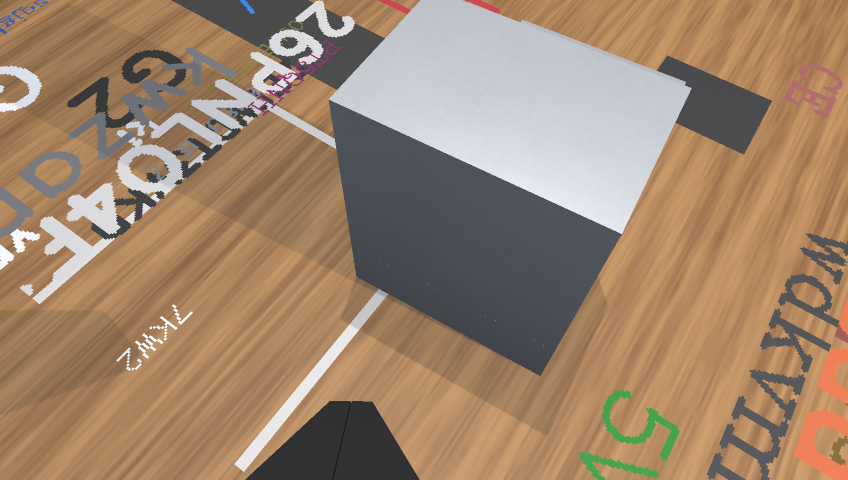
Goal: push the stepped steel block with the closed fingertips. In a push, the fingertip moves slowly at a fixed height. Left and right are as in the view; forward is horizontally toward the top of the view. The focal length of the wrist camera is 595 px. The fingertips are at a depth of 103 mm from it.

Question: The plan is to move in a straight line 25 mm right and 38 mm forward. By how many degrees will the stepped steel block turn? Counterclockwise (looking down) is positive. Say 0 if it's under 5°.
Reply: 0
